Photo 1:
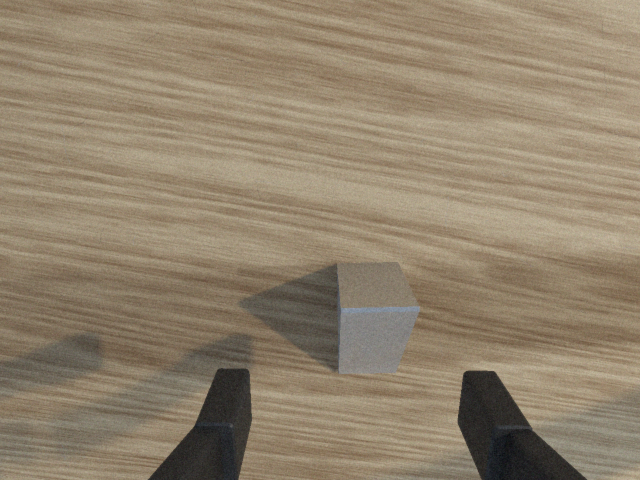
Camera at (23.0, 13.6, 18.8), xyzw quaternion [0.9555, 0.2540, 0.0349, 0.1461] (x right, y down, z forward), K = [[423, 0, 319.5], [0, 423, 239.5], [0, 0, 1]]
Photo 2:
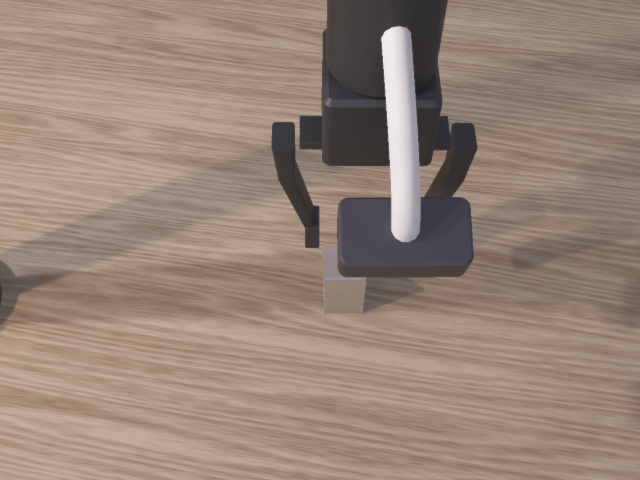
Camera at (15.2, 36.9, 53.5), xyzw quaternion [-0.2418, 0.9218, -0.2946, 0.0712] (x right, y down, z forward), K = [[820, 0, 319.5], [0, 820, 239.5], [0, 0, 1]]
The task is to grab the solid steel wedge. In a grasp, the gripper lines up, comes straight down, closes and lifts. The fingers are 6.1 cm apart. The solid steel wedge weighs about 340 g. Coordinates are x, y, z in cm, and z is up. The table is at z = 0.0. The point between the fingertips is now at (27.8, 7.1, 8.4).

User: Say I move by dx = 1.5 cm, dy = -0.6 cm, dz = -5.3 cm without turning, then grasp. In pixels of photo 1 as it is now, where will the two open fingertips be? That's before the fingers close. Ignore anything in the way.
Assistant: (297, 340) and (442, 341)

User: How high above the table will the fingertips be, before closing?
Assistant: 3.1 cm

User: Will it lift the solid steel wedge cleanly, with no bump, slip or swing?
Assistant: Yes

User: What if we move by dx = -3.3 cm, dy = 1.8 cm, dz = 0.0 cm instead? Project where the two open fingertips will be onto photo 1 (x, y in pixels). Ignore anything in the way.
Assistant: (173, 297) and (398, 299)

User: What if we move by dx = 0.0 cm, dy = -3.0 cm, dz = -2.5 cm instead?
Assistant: (225, 410) and (391, 411)

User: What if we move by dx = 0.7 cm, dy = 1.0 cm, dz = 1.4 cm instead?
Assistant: (283, 412) and (520, 414)
